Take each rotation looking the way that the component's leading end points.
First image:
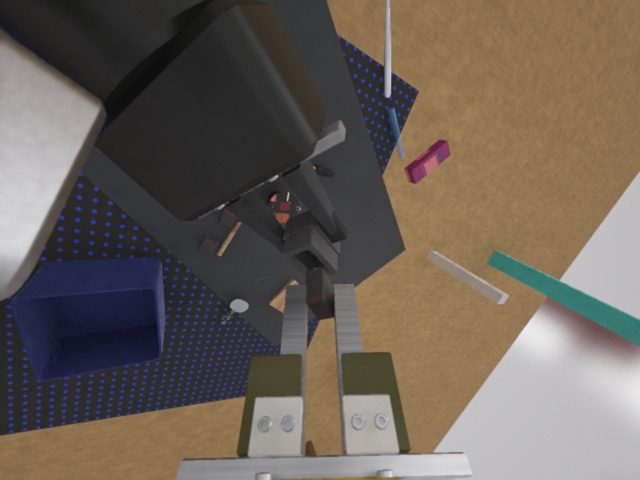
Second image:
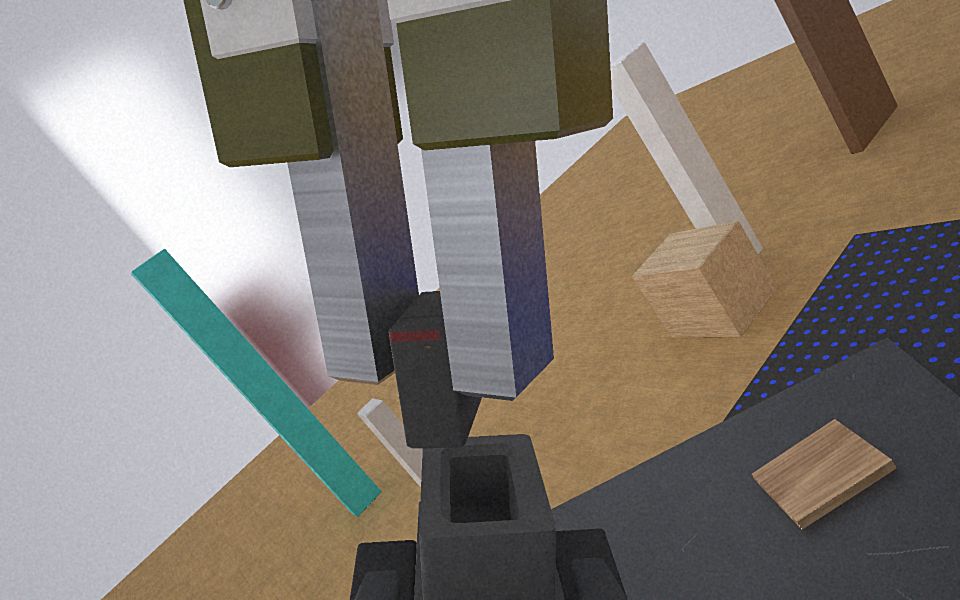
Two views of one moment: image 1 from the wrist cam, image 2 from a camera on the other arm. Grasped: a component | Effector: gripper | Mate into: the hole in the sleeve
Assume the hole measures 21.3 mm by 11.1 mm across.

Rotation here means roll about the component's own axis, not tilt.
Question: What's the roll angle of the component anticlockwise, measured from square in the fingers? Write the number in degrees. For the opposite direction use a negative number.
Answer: 18.4
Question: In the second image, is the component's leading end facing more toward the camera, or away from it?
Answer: Away
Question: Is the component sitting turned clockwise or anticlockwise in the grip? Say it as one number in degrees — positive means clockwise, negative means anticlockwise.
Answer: -18.4
